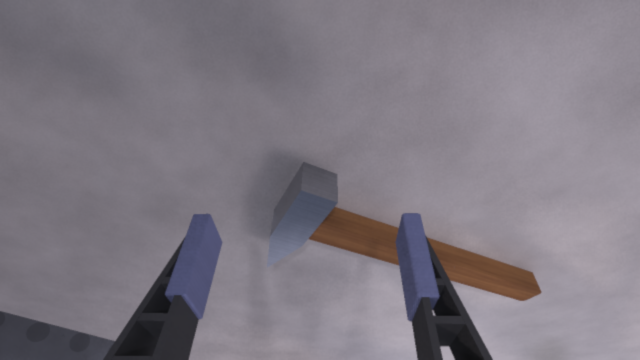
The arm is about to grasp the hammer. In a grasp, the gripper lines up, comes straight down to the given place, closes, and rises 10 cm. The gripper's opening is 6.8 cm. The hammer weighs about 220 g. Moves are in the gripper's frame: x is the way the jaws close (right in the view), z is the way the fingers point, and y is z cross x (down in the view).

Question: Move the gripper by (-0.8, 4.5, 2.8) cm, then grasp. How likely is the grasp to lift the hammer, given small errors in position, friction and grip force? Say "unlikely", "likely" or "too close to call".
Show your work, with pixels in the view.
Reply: Open fingertips: (236, 235) and (364, 235)
Their height above the table: 2.7 cm
Way in: clear.
Between the pads: nothing. They close 0.7 cm short of it.
Answer: unlikely
